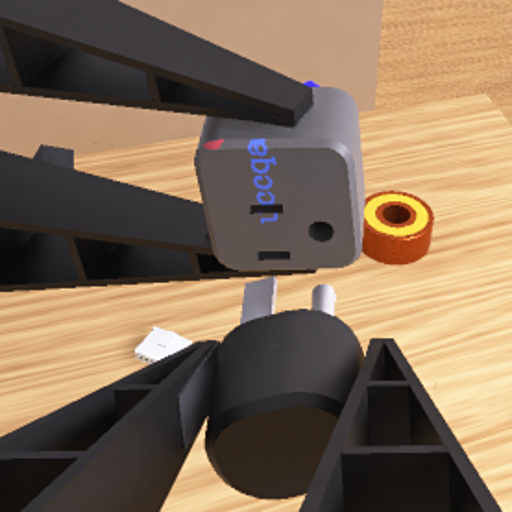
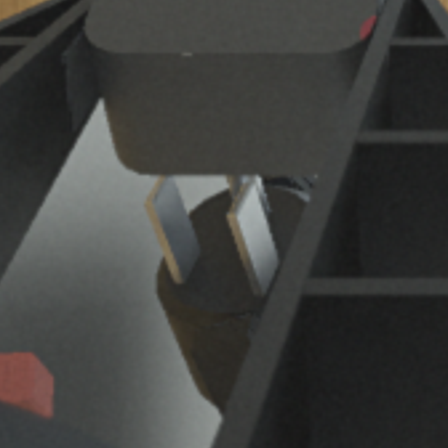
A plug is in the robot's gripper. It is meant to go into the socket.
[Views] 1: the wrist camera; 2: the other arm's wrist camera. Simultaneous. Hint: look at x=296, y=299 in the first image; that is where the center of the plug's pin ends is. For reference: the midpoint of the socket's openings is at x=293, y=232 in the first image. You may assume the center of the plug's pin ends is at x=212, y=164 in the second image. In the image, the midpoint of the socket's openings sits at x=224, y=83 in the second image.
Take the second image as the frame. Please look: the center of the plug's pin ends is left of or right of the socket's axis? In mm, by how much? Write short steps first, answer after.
Tip at x=212, y=164, socket at x=224, y=83
Gap along the axis ≈ 17.1 mm
Pushed straight in, it lands at x=195, y=76
Its miss has a component of 27.6 px left
Scale that way ≈ 7.6 px/mm
Offset = 27.6 / 7.6 = 3.6 mm
Answer: left, 3.6 mm

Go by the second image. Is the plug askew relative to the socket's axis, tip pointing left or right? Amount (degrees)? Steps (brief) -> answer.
Tip at x=212, y=164
30 mm back along its center line: x=256, y=290
If it were straight, that would be at x=238, y=299
The difference has a component of 18.5 px right
At about 6.6 px/mm, that's 18.5 / 6.6 = 2.8 mm
Its back end leans asin(2.8 / 30) = 5° that way, so its tip points left
Answer: left, 5°

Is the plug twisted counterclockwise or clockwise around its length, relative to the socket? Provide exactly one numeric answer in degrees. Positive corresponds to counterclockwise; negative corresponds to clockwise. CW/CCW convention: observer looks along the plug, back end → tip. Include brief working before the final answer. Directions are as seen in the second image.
Across its tip, its midline runs from x=167, y=158 to x=258, y=171
Matched to the socket, that would run from x=163, y=167 to x=261, y=162
So it's rolled about 14° counterclockwise
Answer: 14

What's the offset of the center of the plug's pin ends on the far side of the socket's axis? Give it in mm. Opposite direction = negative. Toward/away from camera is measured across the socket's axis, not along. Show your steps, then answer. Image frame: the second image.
The second image: tip at x=212, y=164, socket at x=224, y=83
The first image: tip at x=296, y=299, socket at x=293, y=232
Let g be the gap along the axis, d the offset away from the second image's camera, and s the offset to the right in the second image
s ≈ -3.6 mm
In the second image it looks 11.1 mm out along the axis: 0.75 g - 0.66 d - 0.01 s = 11.1
In the first image it looks 2.4 mm across the axis (right is positive): 1.0 d + 0.07 s = 2.4
Solving: g = 17.1 mm, d = 2.7 mm
Answer: 2.7

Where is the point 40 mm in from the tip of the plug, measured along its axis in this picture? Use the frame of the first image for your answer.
x=288, y=433

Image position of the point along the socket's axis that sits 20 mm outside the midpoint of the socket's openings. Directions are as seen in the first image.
x=285, y=292

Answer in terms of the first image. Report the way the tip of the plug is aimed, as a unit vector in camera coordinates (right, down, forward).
[-0.11, -0.61, 0.78]

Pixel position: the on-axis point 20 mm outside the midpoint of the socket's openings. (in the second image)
x=243, y=186

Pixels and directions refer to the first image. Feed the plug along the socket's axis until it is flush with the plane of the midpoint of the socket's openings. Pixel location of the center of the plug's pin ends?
x=302, y=247
